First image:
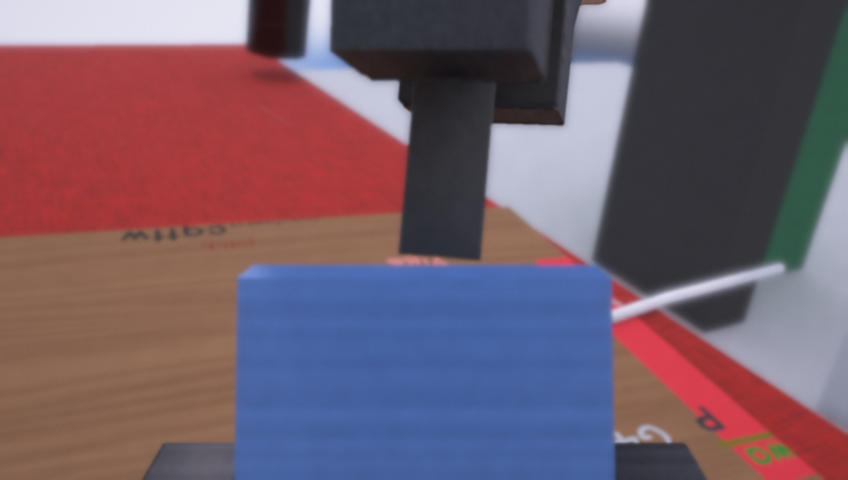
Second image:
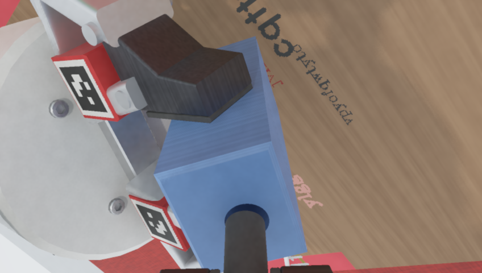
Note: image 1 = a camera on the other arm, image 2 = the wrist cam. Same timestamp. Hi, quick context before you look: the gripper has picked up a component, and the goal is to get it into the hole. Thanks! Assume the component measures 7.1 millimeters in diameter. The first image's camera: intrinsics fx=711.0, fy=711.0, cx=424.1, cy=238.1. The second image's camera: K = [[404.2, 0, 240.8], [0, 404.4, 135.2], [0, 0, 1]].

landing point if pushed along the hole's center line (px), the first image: (439, 267)
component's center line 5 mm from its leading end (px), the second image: (245, 247)
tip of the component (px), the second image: (245, 225)

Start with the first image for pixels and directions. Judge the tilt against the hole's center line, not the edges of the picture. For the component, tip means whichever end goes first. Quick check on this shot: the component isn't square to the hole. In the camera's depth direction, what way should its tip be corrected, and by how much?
Toward the camera, 2°

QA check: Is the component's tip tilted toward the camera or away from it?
The tip is tilted 2° away from the camera.

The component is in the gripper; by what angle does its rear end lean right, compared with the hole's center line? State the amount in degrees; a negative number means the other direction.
+5

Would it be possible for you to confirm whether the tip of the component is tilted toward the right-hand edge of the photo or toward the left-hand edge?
It is tilted toward the left-hand edge.

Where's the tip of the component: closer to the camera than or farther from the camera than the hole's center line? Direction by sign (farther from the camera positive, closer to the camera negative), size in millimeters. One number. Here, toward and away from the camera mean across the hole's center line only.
-0.3

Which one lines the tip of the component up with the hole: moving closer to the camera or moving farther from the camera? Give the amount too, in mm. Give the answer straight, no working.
farther, 0.3 mm
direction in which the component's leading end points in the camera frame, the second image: [0.00, -0.55, 0.83]
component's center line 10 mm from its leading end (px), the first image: (449, 140)
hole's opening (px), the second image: (246, 221)
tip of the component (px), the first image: (439, 257)
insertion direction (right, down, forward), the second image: [-0.01, -0.48, 0.88]

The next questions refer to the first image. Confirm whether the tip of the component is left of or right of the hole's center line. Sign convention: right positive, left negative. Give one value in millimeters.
0.0

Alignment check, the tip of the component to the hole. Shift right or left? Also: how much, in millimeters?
0.0 mm
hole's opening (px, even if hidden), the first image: (439, 267)
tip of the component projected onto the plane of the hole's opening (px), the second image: (245, 221)
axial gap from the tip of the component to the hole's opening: 0.8 mm
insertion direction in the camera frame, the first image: [0.00, 1.00, -0.06]
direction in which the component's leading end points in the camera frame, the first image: [-0.09, 1.00, -0.03]
